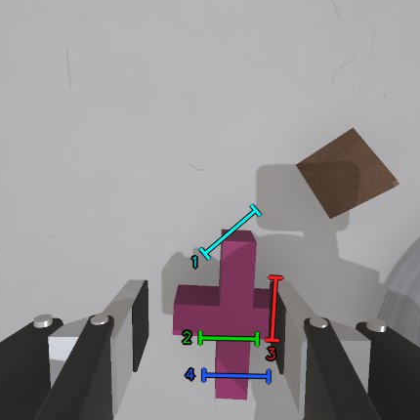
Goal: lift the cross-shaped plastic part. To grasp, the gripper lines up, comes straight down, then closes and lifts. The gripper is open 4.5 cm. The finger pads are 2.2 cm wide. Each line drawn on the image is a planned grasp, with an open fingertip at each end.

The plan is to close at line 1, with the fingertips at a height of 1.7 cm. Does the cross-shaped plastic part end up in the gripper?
No.
